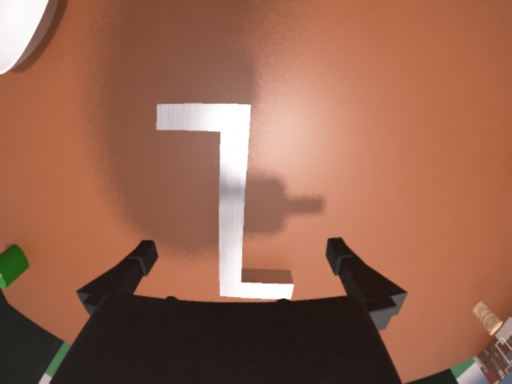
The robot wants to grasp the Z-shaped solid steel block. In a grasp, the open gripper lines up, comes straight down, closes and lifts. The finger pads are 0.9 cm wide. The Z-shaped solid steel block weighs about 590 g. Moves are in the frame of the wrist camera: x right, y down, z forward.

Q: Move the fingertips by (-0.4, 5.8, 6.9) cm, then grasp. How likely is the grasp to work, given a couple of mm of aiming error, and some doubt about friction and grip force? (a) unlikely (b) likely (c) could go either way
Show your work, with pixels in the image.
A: Open fingertips: (189, 292) and (295, 292)
Their height above the table: 1.1 cm
Way in: clear.
The fingers overlap it by 0.9 cm from their tips.
They meet a corner or a slope.
That's too steep for friction to hold.
Answer: a

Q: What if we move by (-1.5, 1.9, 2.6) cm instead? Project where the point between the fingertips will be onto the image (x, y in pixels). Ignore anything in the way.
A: (218, 267)

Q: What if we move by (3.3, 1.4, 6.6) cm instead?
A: (285, 246)

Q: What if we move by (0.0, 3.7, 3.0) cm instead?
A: (243, 290)

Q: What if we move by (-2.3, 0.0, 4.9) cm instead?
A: (212, 233)

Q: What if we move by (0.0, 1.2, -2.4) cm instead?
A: (235, 289)

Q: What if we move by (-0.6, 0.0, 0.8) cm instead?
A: (229, 247)

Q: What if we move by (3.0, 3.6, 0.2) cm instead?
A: (292, 307)

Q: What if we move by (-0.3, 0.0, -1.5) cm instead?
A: (230, 258)
